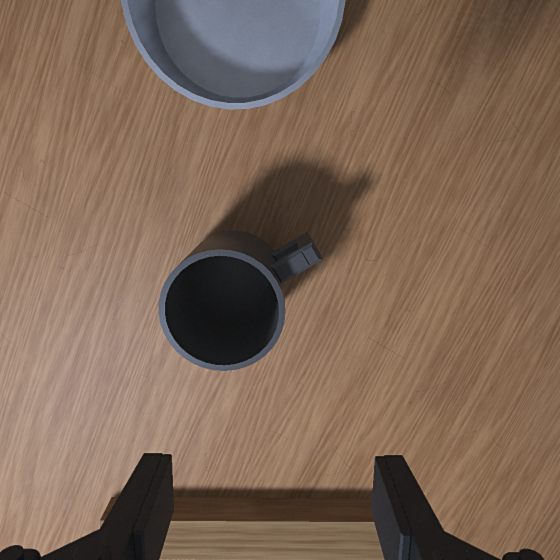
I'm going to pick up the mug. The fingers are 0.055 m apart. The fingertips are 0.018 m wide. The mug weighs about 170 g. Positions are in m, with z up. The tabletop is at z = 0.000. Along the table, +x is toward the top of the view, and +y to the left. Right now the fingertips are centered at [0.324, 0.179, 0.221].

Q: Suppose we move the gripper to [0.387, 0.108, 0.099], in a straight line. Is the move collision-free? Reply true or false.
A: true
